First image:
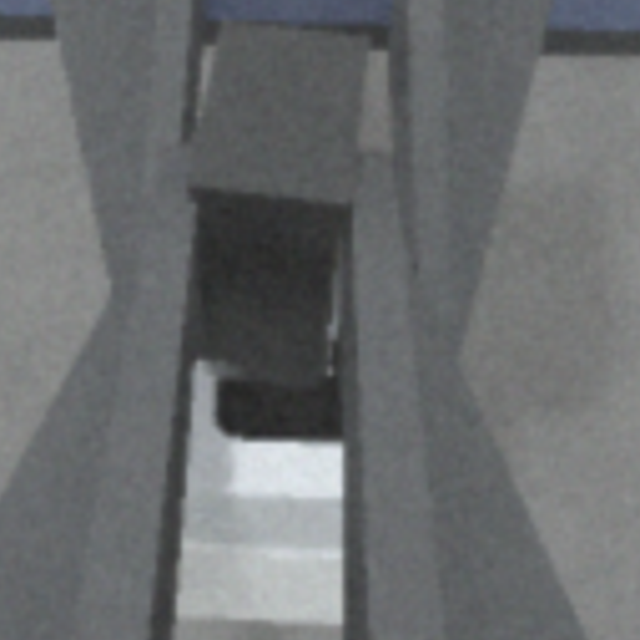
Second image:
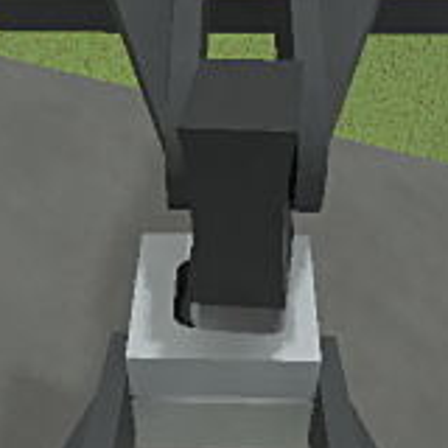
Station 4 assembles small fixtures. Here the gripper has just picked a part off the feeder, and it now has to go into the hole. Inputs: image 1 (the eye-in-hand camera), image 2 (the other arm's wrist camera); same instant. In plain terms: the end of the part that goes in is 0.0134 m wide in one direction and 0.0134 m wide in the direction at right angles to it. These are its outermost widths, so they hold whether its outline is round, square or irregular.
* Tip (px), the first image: (266, 330)
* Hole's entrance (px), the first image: (291, 381)
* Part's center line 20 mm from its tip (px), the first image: (276, 197)
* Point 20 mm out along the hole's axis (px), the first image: (299, 236)
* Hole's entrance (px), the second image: (224, 292)
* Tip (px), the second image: (241, 304)
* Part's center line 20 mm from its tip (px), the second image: (243, 179)
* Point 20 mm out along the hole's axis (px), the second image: (226, 179)
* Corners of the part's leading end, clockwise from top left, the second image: (203, 275), (288, 280), (283, 336), (191, 329)
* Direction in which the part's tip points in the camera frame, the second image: [0.03, 0.72, 0.69]
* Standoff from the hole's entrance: 2.1 mm
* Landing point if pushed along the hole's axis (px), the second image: (241, 314)
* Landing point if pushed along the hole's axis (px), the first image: (266, 343)

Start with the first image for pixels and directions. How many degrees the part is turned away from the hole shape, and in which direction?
6° clockwise

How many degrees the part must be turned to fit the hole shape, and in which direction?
6° counterclockwise

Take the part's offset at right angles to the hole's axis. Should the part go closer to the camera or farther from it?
Closer

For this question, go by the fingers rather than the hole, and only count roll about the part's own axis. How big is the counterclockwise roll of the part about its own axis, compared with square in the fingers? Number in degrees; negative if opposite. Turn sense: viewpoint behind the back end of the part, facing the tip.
-6

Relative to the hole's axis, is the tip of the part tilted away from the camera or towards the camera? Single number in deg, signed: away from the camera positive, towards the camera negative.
6

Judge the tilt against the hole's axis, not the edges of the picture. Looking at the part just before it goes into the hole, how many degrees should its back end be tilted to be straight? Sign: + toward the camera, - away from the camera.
-6°

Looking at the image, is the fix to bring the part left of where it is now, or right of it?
The fix is to bring it right.

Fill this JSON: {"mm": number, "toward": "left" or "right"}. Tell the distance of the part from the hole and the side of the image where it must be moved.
{"mm": 2.6, "toward": "right"}

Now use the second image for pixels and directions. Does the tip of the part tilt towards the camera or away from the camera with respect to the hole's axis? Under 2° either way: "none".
Towards

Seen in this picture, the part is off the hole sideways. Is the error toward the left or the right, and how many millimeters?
Toward the right, 2.6 mm

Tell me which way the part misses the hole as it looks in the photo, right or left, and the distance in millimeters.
Right, 2.6 millimeters
